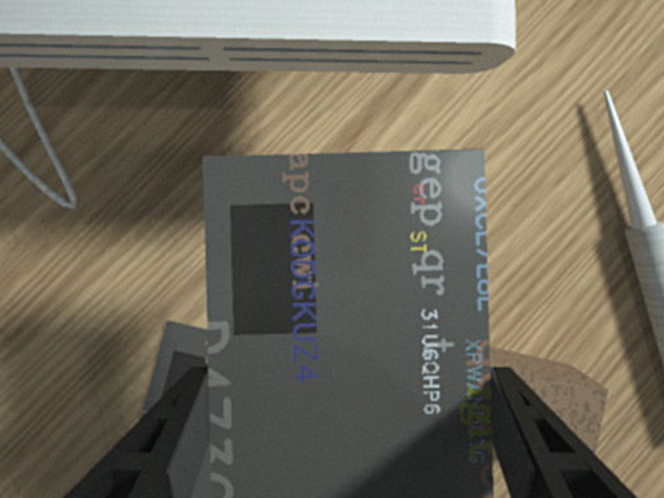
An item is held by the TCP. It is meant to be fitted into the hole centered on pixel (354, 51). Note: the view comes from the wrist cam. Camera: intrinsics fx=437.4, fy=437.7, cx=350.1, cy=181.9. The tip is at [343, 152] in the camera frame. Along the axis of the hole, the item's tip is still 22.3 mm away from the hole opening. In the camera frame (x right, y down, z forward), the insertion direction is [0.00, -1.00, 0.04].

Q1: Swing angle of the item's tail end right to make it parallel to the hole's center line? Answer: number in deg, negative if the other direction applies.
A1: -1.6

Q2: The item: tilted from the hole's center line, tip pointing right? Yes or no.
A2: No

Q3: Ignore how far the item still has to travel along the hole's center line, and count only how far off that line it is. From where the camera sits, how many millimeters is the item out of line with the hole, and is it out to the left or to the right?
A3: 2 mm, to the left

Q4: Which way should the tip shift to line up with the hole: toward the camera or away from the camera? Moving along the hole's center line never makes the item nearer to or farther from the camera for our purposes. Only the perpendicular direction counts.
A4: Away

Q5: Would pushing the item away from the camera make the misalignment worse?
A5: No

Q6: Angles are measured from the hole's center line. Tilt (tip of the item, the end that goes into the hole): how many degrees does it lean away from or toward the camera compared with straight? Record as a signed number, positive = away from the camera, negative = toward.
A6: -2.3°

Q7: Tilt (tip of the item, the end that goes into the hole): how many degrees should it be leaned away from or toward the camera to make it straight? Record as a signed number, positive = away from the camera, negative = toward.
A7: 2.3°

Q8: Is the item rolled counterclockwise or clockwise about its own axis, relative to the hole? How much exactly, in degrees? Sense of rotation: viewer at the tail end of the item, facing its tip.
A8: Counterclockwise, 2.9°
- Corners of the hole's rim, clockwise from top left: [222, 47], [483, 51], [480, 55], [224, 50]
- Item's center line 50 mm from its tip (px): [350, 412]
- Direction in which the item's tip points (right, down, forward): [-0.03, -1.00, 0.00]
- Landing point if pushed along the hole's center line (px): [343, 38]
